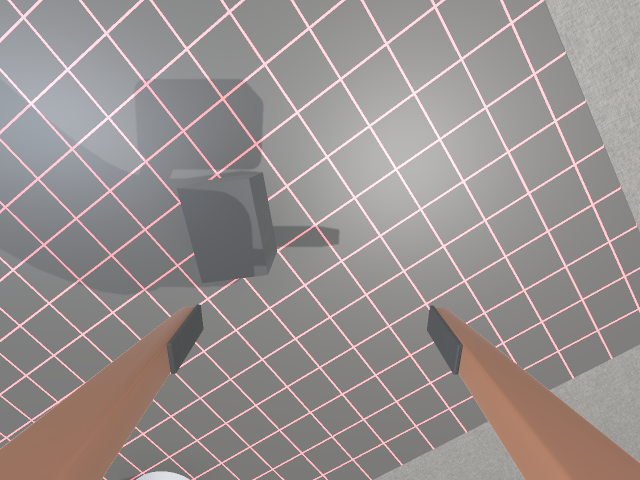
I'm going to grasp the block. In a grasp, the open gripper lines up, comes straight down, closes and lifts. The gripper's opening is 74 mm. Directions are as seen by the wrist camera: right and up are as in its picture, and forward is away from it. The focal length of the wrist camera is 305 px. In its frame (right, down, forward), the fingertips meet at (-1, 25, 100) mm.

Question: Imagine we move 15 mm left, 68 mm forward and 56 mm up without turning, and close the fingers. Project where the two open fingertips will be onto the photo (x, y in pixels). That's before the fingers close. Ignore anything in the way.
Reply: (222, 183) and (356, 185)

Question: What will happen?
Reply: A finger hits the block on the way in.

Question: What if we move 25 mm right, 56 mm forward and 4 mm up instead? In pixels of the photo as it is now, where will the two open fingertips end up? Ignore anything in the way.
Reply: (294, 280) and (438, 281)

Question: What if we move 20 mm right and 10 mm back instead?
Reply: (258, 325) and (507, 326)
